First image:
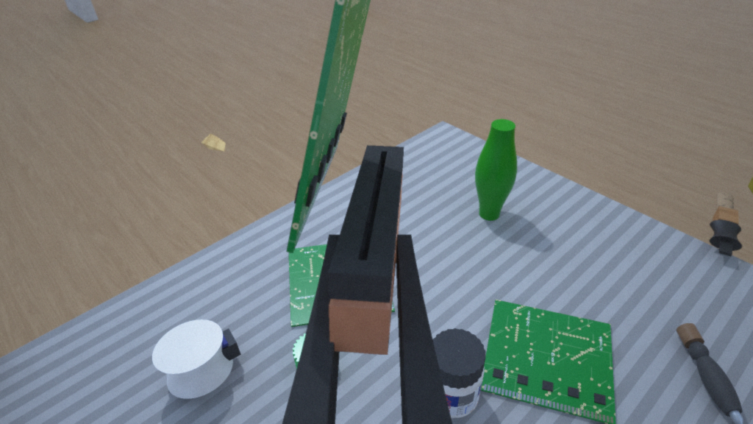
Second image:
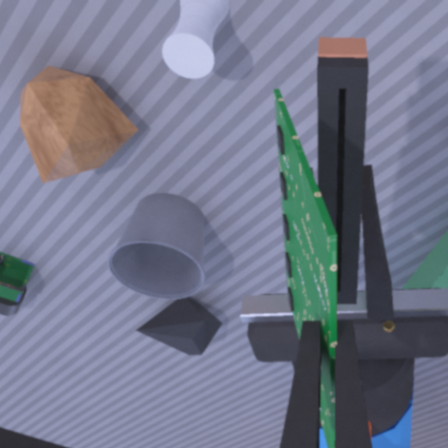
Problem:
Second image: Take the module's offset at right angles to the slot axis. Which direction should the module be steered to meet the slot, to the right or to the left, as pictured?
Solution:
It should be steered to the right.
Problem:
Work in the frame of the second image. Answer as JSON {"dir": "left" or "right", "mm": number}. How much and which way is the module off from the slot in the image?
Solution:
{"dir": "left", "mm": 17.3}
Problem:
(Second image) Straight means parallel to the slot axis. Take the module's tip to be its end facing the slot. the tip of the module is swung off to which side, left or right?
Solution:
left
